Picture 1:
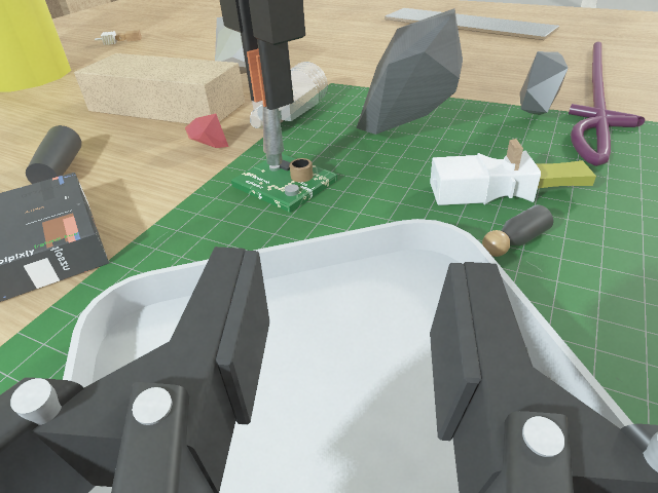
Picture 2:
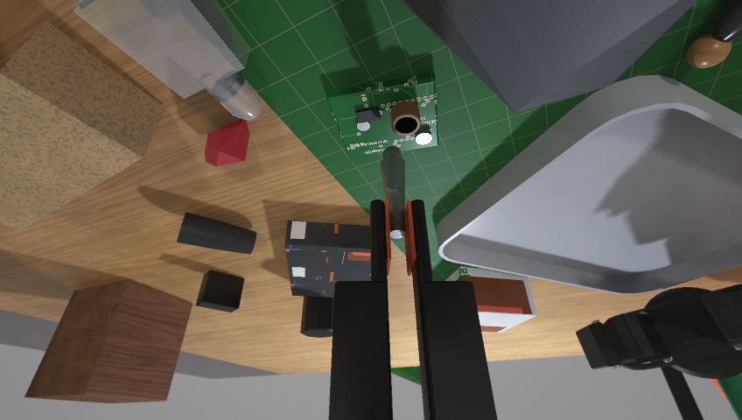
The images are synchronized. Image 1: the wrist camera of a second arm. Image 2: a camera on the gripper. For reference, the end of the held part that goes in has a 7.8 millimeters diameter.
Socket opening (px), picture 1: (300, 163)
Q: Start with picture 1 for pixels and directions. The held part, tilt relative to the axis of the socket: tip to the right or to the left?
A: Left
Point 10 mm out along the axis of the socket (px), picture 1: (298, 145)
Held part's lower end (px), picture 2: (392, 152)
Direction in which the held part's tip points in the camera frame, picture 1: [0.00, 0.81, 0.59]
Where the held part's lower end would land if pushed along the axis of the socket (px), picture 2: (391, 147)
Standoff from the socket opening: 3.2 mm
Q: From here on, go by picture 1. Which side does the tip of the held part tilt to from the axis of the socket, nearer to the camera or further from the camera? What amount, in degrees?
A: Nearer, 2°
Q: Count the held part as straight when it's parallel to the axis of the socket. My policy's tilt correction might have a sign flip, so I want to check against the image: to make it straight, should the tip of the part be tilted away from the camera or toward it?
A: The tip should be tilted away from the camera.
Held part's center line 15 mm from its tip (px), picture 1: (272, 134)
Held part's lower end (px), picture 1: (274, 162)
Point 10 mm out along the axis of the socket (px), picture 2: (407, 144)
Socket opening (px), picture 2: (406, 125)
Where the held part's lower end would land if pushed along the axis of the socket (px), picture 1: (275, 168)
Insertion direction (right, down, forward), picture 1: [0.05, 0.78, 0.62]
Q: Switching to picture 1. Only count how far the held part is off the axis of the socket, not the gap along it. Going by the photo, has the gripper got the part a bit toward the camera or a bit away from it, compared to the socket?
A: A bit toward the camera, 2.0 mm.
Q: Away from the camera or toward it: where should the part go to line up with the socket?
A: Away from it
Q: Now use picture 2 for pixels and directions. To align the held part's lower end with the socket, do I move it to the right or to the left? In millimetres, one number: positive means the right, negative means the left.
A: +6.6
